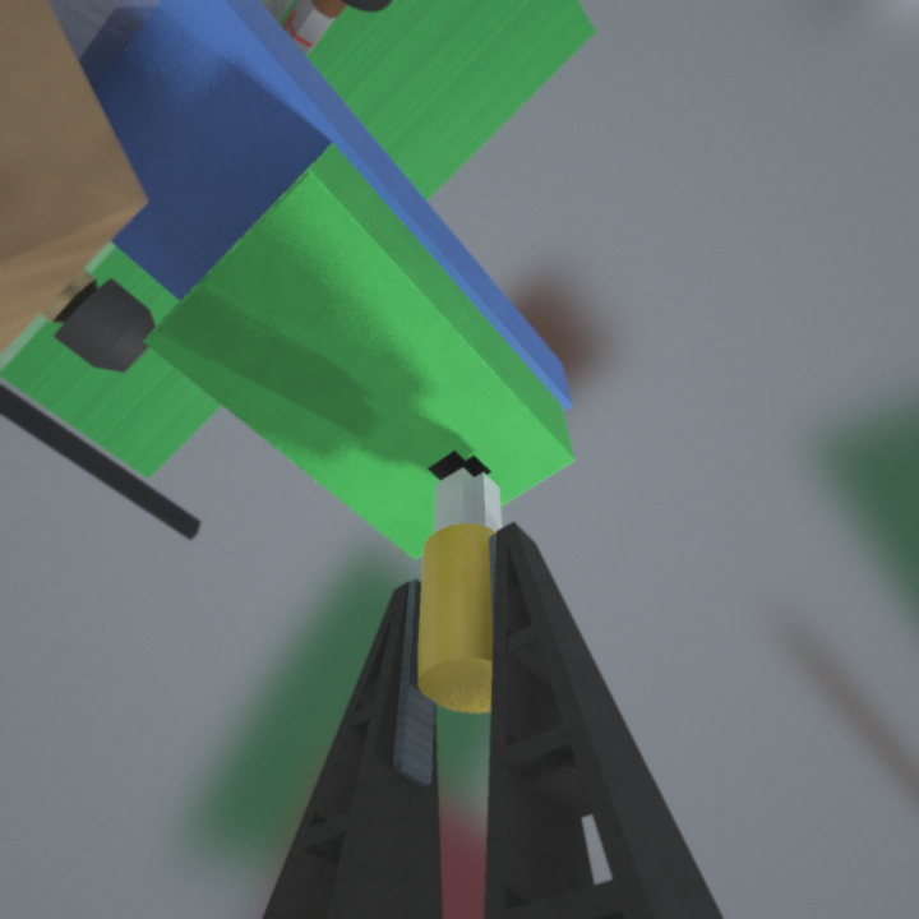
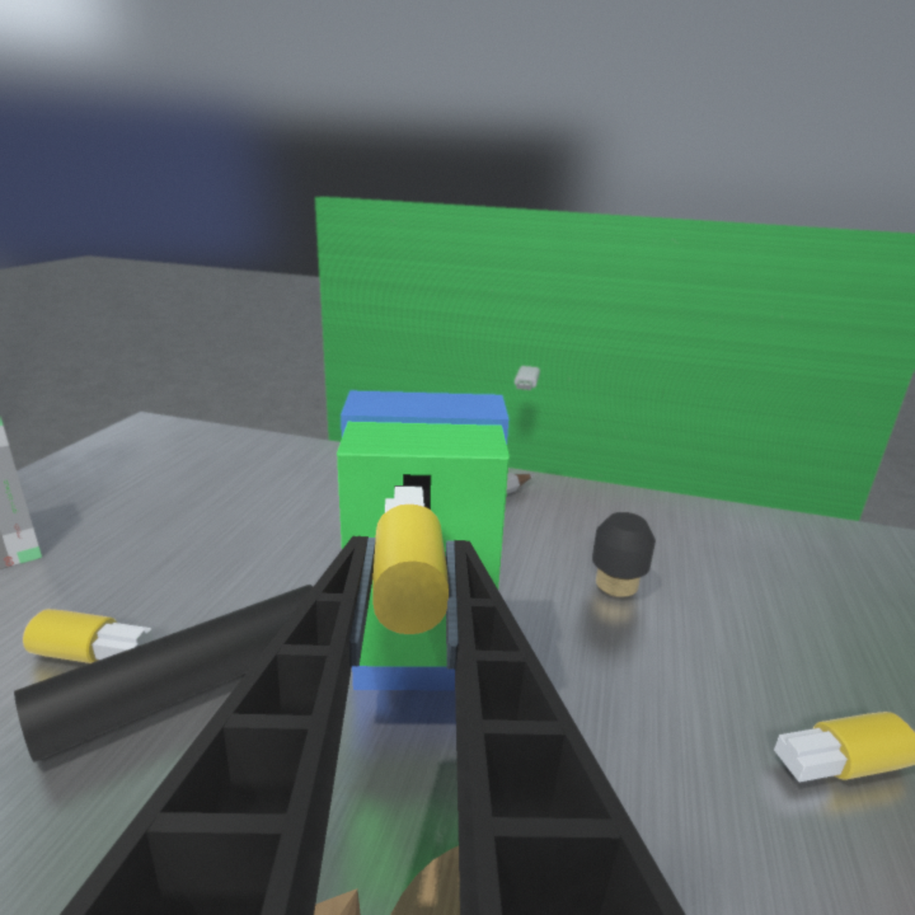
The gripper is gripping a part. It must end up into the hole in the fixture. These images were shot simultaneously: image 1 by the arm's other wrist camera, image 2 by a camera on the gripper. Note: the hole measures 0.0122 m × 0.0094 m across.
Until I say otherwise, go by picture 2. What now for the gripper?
Tilt the part's rear end 3° to the left and 5° further from the camera, pivoting on its tip. Move the part 2.1 mm to the right. Then slide it straight in.
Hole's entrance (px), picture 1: [460, 478]
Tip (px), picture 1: [468, 491]
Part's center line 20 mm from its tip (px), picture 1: [469, 575]
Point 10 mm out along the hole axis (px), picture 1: [460, 510]
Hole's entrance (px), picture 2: [416, 495]
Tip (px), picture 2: [407, 507]
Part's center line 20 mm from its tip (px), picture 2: [409, 547]
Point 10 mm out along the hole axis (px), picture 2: [415, 515]
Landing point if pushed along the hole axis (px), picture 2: [408, 495]
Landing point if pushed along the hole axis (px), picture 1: [468, 472]

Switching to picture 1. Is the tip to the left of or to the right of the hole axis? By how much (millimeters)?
1.5 mm right

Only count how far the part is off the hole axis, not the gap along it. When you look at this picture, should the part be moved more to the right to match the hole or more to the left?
left

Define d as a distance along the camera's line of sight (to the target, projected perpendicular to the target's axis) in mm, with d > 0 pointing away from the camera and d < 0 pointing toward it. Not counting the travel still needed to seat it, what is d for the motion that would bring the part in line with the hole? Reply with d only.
1.5

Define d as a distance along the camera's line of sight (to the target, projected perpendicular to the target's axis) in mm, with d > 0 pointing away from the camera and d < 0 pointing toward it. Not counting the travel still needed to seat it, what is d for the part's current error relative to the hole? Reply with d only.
-1.5
